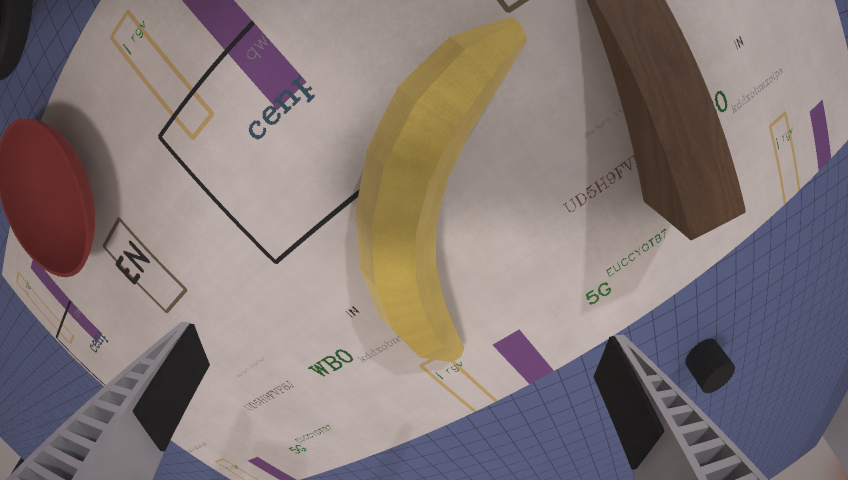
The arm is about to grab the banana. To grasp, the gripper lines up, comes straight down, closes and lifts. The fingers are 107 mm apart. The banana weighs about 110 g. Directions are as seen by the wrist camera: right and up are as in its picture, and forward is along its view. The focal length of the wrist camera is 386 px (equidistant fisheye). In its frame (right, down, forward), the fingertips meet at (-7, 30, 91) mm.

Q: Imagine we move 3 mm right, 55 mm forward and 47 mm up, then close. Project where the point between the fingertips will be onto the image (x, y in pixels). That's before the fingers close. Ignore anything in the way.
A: (415, 194)

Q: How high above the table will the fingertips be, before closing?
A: 30 mm

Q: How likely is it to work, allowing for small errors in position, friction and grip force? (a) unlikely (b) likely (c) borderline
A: a
